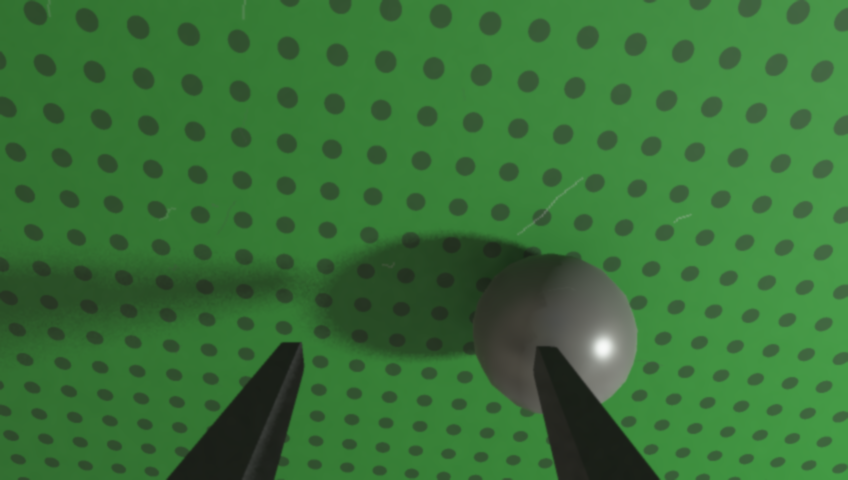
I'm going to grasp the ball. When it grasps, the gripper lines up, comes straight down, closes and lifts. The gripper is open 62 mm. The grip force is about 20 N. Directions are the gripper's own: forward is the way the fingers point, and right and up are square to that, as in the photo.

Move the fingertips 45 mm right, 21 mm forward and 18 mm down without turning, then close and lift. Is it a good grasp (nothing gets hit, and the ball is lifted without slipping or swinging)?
Yes.

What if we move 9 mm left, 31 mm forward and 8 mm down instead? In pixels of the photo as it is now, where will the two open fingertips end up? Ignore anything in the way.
(296, 313) and (485, 316)

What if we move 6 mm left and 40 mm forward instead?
(310, 278) and (494, 281)
